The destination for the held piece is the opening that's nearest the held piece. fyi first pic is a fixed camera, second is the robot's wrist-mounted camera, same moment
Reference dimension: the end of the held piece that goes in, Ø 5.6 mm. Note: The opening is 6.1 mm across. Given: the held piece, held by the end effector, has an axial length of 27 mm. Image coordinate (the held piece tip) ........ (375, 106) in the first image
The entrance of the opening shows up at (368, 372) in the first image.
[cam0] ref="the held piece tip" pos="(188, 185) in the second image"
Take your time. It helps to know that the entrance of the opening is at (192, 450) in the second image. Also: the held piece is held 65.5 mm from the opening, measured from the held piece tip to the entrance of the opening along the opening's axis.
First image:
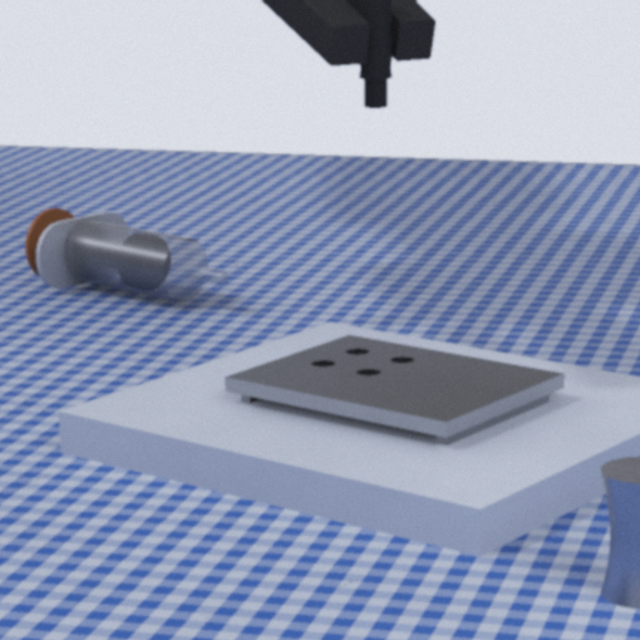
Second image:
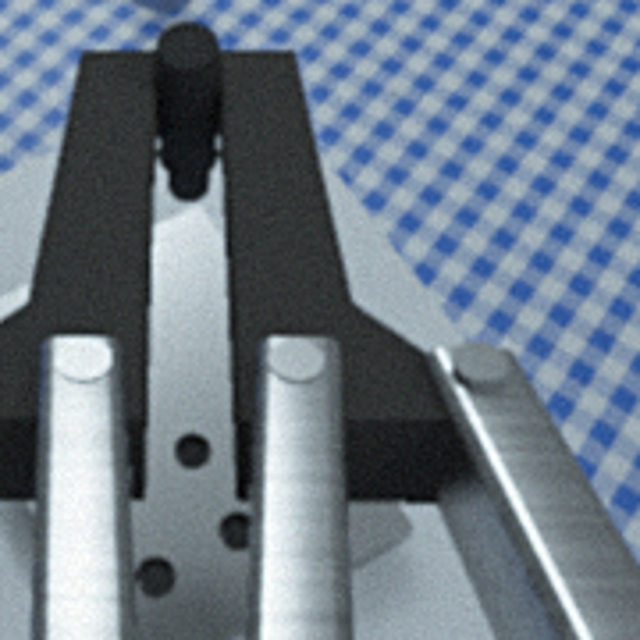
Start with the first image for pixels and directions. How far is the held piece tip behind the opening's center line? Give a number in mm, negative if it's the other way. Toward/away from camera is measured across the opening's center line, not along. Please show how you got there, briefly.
The first image: leading end at (375, 106), opening at (368, 372)
The second image: leading end at (188, 185), opening at (192, 450)
Let g be the gap along the axis, d the offset away from the first image's camera, and s the offset to the right in the first image
s ≈ 2.0 mm
In the first image it looks 62.2 mm out along the axis: 0.96 g + 0.27 d = 62.2
In the second image it looks 31.4 mm out along the axis: 0.42 g - 0.83 d + 0.37 s = 31.4
Solving: g = 65.8 mm, d = -3.6 mm
Answer: -3.6
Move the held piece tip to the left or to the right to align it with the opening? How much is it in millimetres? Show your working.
Leading end at (375, 106), opening at (368, 372)
Gap along the axis ≈ 65.5 mm
Pushed straight in, it lands at (376, 376)
Its miss has a component of 8.1 px to the right
Scale that way ≈ 4.06 px/mm
Offset = 8.1 / 4.06 = 2.0 mm
Answer: 2.0 mm left
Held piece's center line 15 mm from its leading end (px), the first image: (375, 41)
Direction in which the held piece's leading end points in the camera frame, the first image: [0.02, 0.94, 0.34]
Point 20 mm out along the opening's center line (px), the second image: (192, 389)
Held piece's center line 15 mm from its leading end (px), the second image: (188, 111)
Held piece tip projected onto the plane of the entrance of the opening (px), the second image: (190, 426)
